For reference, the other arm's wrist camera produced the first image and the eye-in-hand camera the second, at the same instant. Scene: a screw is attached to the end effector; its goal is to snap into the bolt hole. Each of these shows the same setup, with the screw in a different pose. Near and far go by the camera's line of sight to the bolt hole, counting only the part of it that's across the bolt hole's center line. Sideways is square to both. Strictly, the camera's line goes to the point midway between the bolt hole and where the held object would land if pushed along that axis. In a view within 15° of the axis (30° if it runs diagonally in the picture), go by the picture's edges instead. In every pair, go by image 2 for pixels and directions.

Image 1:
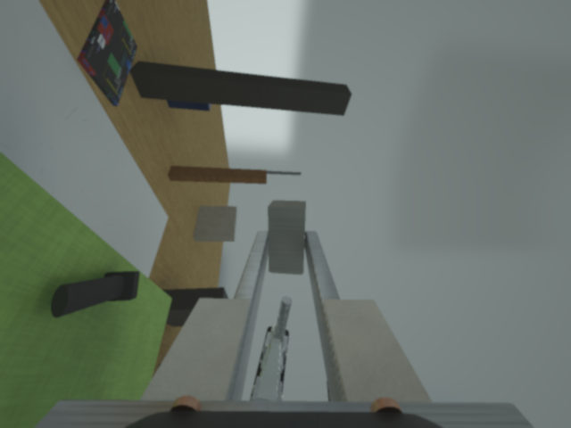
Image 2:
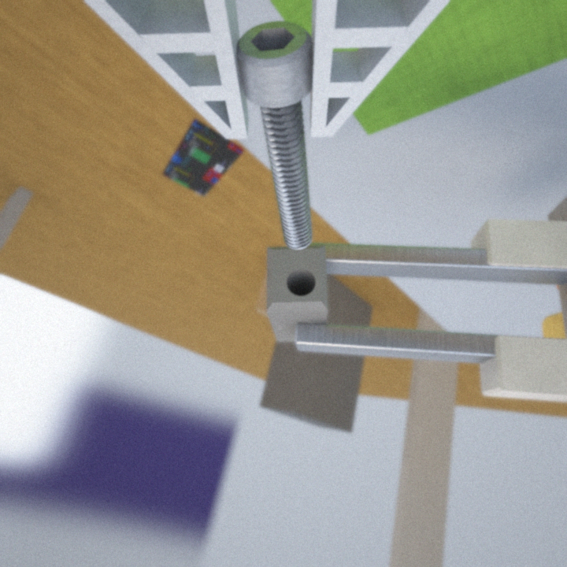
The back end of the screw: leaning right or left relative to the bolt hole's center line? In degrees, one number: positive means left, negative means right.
2.4
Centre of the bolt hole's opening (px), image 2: [301, 282]

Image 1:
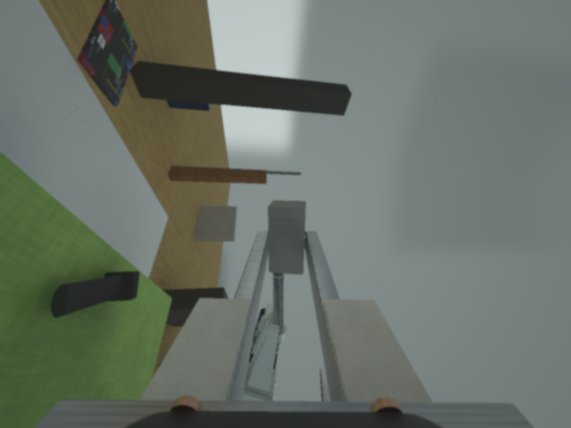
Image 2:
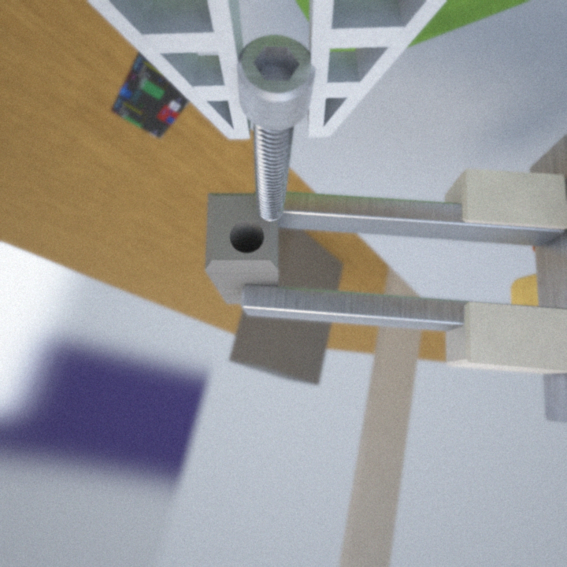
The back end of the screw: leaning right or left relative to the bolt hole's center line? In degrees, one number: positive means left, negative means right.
-2.5
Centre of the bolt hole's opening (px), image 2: [246, 236]

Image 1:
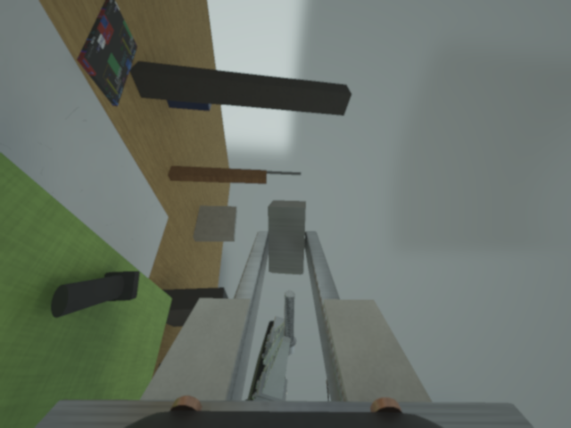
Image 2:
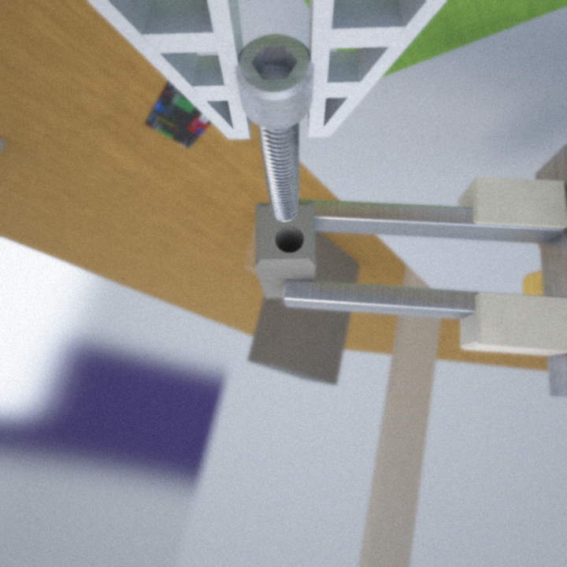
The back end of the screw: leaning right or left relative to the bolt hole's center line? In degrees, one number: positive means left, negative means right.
0.0
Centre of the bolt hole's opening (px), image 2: [289, 239]

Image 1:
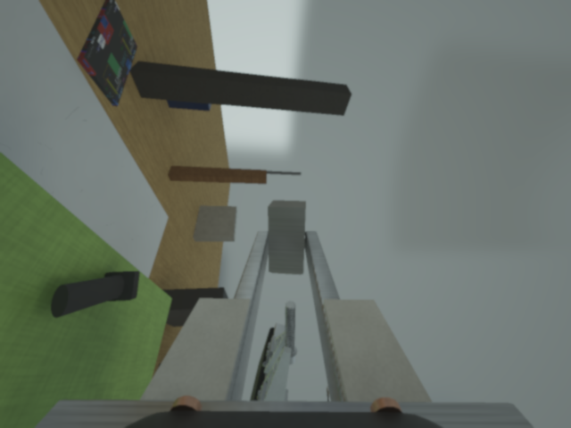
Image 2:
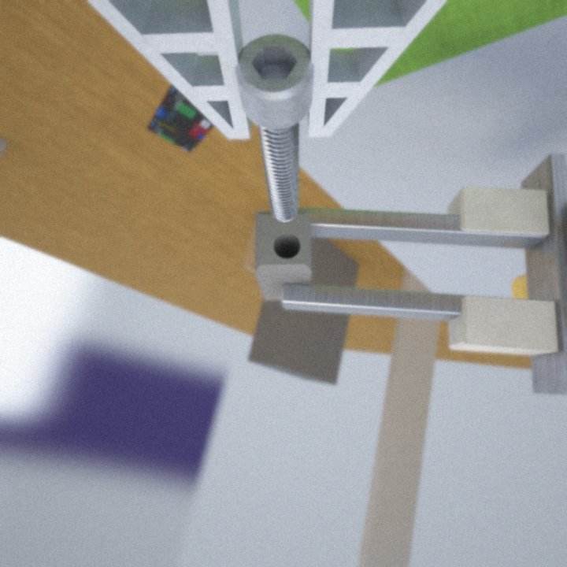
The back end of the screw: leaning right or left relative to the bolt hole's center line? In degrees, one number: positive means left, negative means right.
0.0
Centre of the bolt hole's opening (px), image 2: [287, 246]

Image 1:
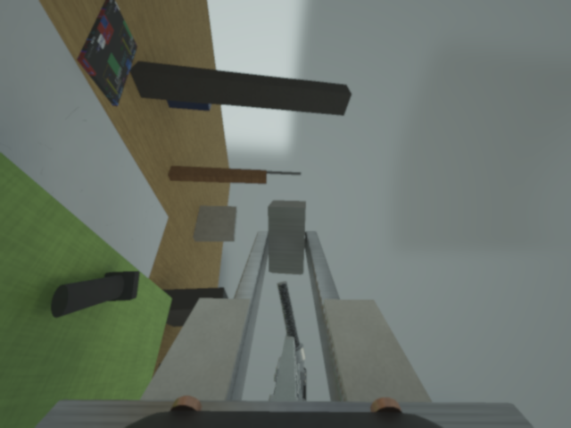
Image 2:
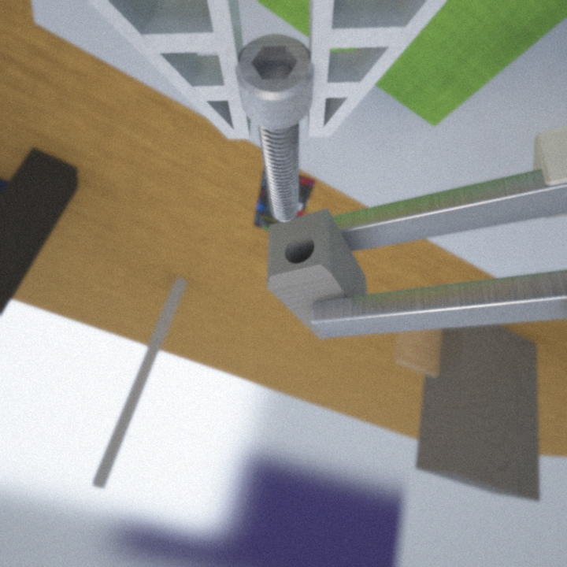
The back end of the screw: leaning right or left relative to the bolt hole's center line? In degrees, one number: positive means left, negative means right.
-12.6
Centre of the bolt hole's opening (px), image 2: [299, 249]

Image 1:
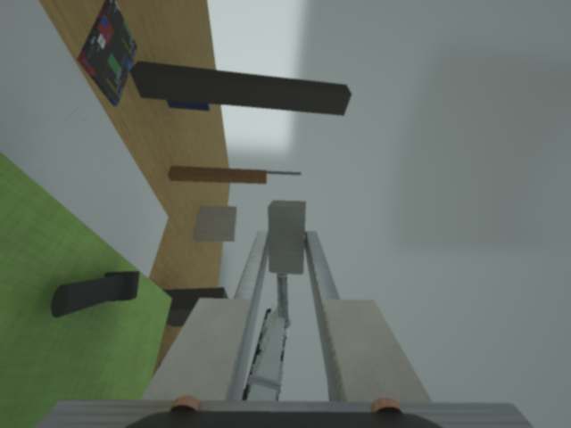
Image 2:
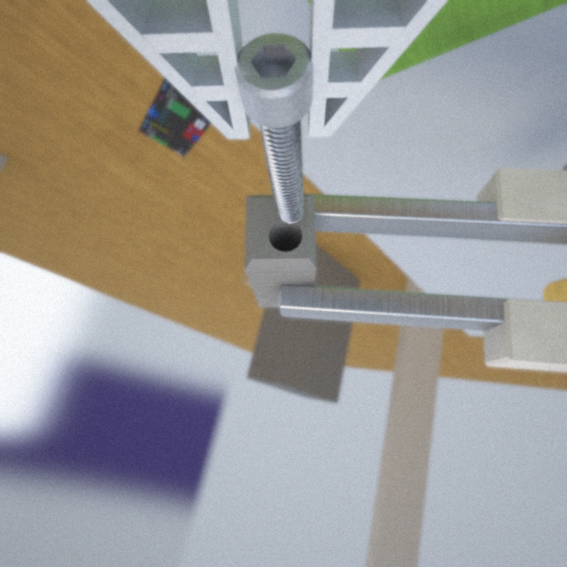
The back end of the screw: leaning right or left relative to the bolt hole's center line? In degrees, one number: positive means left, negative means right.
2.0
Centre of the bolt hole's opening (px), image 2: [285, 236]
